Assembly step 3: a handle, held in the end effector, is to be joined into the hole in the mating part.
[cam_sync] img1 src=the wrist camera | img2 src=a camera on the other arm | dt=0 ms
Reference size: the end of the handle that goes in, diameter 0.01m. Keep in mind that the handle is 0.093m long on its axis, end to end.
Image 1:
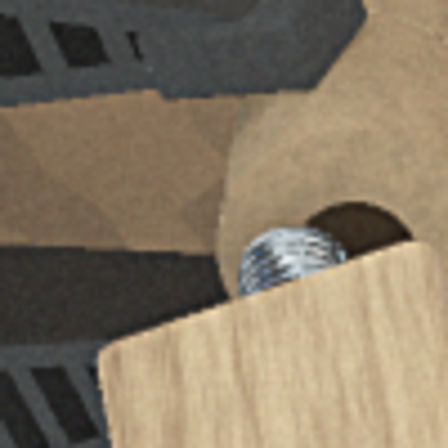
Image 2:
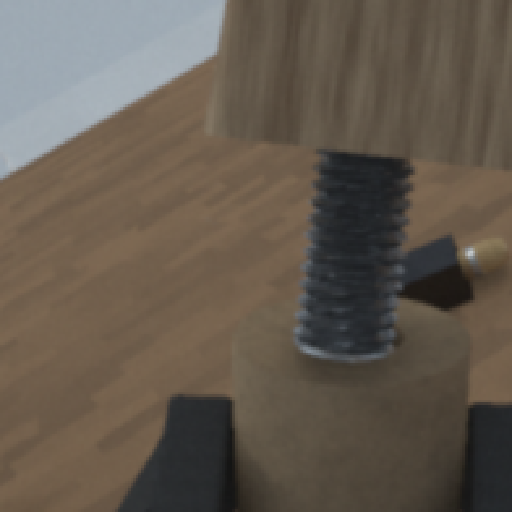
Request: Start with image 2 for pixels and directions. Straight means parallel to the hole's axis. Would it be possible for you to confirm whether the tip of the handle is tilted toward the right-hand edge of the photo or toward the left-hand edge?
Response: It is tilted toward the left-hand edge.
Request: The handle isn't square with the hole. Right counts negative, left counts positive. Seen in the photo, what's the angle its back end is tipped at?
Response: -6°
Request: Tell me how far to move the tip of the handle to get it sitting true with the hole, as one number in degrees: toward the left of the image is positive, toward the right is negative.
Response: -6°
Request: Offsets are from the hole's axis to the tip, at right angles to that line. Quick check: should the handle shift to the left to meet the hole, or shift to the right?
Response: It should shift to the right.
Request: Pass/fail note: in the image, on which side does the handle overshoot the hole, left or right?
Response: Left
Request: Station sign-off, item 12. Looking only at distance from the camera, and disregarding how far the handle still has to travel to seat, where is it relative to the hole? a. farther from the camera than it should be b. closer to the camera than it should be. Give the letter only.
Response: b
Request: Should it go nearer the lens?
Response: No
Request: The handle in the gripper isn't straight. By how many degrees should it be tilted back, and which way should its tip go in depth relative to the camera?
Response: 7°, tip away from the camera
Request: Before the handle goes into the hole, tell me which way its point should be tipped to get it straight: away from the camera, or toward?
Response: Away
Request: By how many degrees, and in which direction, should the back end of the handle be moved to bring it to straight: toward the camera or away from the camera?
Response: 7°, toward the camera
